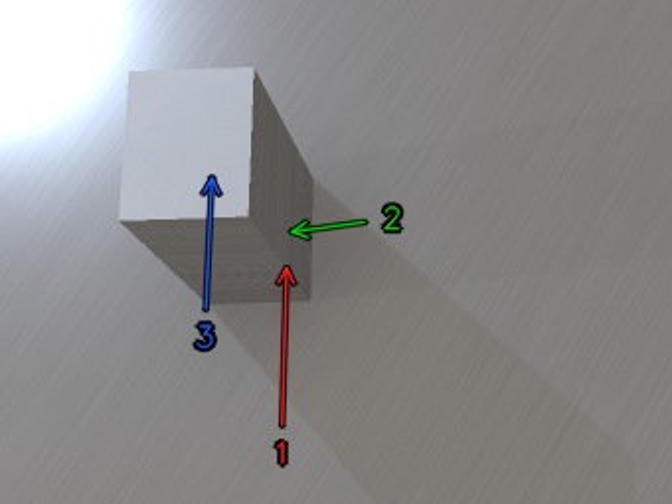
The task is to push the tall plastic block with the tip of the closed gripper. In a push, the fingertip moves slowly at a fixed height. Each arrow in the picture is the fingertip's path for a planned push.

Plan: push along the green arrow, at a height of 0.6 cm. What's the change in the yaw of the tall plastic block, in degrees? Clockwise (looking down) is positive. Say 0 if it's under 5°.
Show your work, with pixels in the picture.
The push goes from [365, 222] to [292, 231].
In the picture, it goes mostly left.
The center of mass is at [228, 197]. Projected to the push's height, it's at [258, 236].
The push's line passes through the center of mass.
Pushing left, through the center of mass, slides it with almost no turn.
Answer: 0
